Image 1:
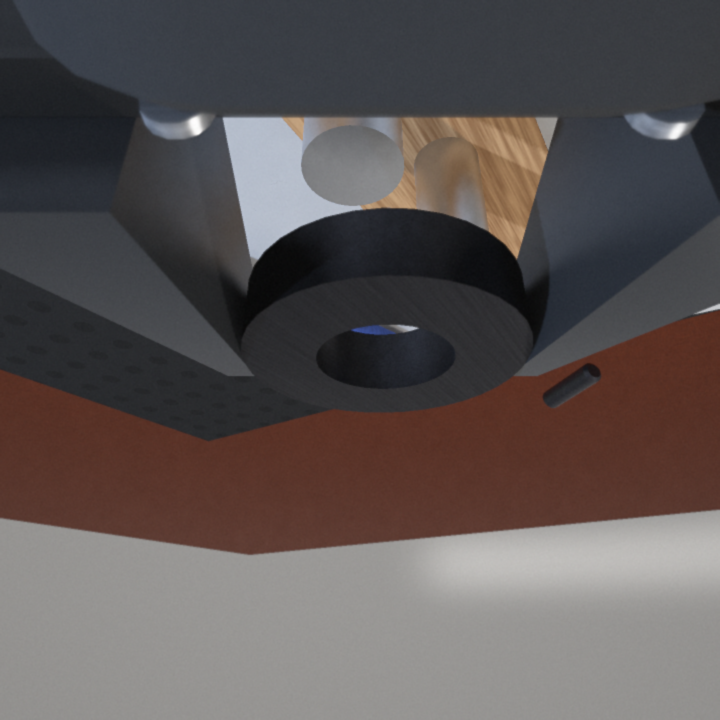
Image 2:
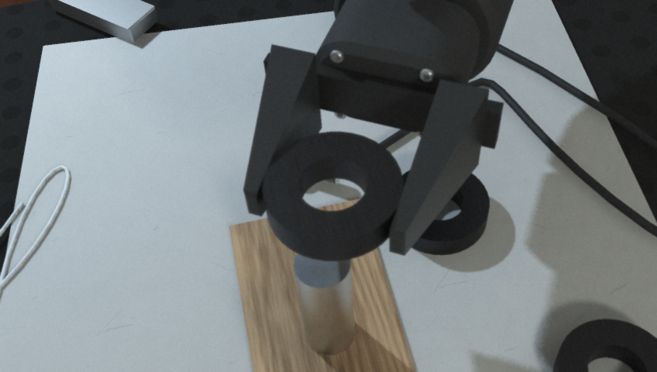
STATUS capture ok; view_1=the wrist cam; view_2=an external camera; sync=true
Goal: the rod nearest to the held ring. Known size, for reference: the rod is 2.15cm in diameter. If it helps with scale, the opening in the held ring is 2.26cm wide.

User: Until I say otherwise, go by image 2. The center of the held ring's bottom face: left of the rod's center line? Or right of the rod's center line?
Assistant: Right

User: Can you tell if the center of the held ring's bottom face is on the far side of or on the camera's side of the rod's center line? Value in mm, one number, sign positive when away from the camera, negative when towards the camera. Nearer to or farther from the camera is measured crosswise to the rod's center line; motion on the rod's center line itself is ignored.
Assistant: 0
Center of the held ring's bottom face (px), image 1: [383, 301]
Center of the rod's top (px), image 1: [352, 169]
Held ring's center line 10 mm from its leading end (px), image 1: [385, 352]
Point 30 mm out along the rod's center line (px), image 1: [351, 287]
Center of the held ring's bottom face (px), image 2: [334, 204]
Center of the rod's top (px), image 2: [322, 263]
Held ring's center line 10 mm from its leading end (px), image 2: [332, 186]
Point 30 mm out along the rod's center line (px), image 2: [316, 216]
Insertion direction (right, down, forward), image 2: [0.06, 0.62, 0.78]
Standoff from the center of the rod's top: 35 mm
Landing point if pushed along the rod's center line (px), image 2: [339, 260]
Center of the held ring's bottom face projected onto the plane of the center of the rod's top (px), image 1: [380, 157]
